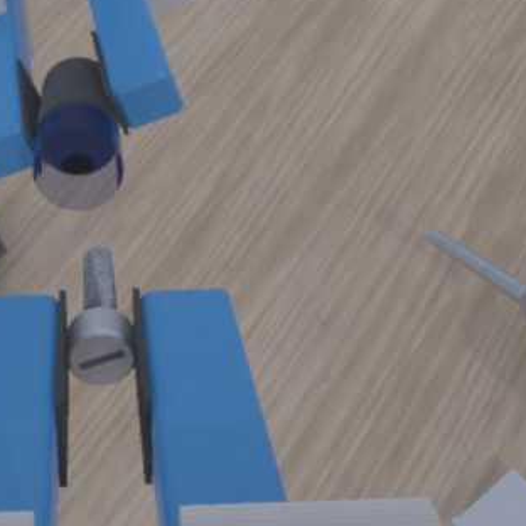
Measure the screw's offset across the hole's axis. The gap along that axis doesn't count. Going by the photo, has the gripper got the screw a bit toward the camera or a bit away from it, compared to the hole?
A bit away from the camera, 2.4 mm.
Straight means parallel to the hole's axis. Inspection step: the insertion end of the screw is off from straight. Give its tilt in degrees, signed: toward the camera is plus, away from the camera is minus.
2°
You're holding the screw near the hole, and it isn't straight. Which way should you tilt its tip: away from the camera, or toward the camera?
away
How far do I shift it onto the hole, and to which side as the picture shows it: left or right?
3.3 mm to the left
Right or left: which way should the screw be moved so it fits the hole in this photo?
left
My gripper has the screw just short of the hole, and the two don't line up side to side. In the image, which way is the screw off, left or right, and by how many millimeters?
Right, 3.3 mm
